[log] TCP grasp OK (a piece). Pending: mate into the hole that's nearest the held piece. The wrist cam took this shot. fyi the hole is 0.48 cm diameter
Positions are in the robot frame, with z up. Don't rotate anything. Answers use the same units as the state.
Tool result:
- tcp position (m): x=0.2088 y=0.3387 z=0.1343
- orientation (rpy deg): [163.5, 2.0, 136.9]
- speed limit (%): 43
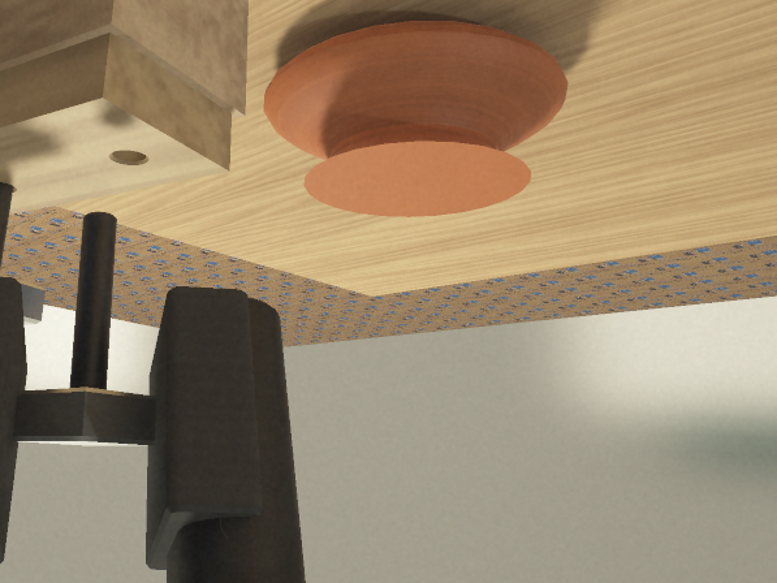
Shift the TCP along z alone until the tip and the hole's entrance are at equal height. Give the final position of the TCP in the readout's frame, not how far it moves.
x=0.2088 y=0.3387 z=0.1252
